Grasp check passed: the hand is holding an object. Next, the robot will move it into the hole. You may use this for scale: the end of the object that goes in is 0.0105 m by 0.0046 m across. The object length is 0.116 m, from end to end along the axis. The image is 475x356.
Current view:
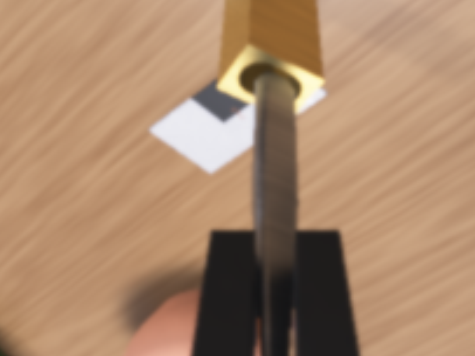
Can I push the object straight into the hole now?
Yes. It's lined up and straight, so push it straight in.
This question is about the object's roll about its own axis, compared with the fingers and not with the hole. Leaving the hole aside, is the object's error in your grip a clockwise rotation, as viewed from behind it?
Yes
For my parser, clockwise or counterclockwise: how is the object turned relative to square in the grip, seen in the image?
clockwise
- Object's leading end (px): [275, 78]
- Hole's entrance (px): [270, 84]
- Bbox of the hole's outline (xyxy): [237, 61, 302, 105]
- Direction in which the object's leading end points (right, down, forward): [0.00, -0.64, 0.77]
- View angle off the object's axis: 40°
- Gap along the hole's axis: 0 mm
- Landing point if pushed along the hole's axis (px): [275, 77]
